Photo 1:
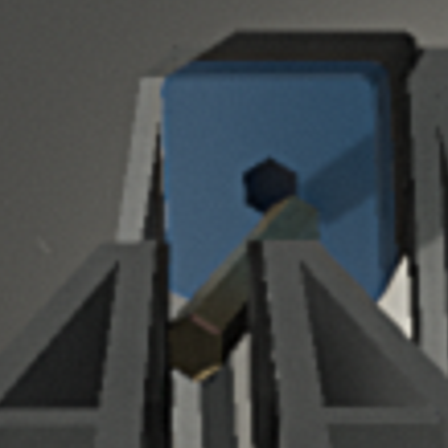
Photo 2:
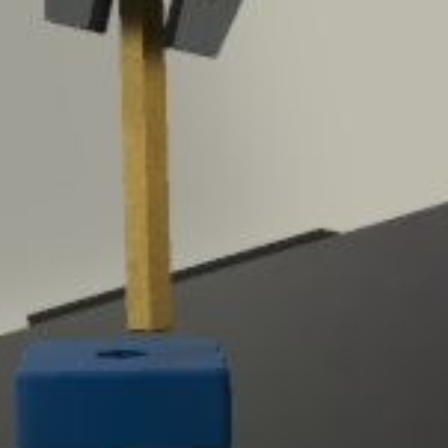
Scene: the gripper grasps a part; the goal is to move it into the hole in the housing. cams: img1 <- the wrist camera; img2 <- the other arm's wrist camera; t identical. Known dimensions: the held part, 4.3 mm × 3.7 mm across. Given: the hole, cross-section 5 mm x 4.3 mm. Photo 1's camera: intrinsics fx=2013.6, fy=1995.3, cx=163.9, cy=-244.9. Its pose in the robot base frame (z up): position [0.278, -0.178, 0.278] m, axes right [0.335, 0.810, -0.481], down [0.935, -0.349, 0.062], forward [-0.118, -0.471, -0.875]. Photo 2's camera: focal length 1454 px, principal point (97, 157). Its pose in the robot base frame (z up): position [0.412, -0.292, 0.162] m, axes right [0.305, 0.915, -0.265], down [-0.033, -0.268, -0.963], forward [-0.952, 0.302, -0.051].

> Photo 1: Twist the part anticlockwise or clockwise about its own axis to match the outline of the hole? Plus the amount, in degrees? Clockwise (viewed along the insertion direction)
0°
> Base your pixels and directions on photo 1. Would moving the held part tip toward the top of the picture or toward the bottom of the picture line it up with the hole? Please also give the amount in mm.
up, 1.9 mm
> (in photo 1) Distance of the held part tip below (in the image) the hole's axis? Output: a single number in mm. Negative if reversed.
1.9
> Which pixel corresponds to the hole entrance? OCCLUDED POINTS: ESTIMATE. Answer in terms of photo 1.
(270, 188)
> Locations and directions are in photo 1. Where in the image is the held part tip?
(295, 222)
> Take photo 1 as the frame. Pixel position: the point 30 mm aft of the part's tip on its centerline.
(201, 337)
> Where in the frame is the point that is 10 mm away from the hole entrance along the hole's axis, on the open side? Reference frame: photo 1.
(243, 219)
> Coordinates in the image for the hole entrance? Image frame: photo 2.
(122, 354)
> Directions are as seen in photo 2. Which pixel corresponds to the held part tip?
(149, 329)
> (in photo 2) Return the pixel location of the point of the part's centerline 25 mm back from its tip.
(141, 31)
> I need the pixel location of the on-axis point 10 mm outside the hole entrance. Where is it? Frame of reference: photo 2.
(119, 237)
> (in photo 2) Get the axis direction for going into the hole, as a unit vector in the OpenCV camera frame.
[0.02, 1.00, 0.02]
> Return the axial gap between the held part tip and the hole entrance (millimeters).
2.3 mm
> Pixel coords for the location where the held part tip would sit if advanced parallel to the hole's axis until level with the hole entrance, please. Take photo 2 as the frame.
(150, 357)
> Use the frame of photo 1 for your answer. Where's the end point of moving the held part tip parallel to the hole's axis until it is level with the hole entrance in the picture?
(301, 215)
